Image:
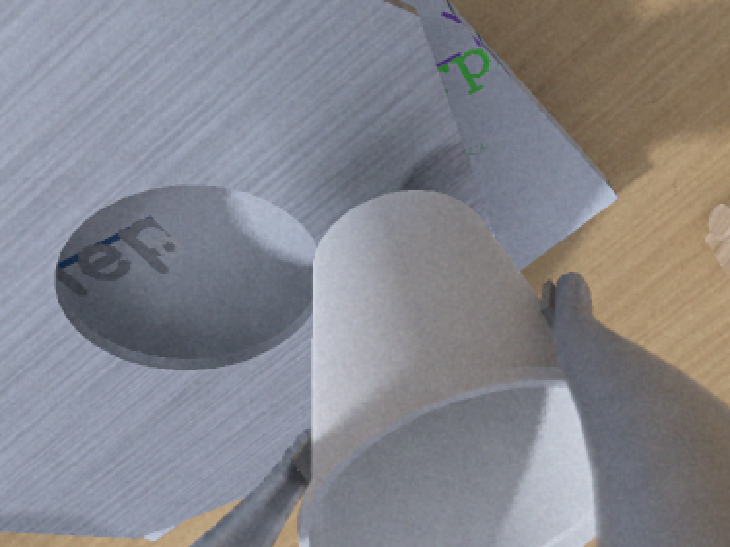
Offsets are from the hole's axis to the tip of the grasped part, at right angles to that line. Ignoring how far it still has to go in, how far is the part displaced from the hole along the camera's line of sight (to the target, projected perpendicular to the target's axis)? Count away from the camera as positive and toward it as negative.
-6.4 mm

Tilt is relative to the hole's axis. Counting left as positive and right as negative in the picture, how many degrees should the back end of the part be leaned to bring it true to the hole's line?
2°

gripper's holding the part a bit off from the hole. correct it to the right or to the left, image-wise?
to the left
